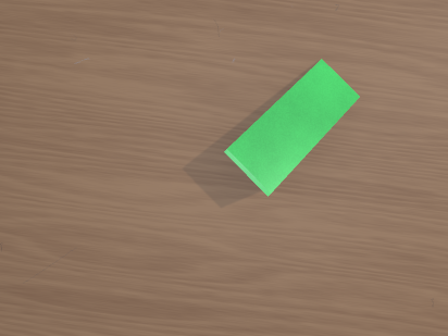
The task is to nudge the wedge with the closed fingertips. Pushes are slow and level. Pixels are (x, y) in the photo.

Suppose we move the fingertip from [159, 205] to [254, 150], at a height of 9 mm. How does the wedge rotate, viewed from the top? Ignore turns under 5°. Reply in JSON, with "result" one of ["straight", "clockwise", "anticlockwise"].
{"result": "straight"}

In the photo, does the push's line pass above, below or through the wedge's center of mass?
Through it

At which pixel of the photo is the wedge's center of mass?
[282, 136]

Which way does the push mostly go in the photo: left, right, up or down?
right
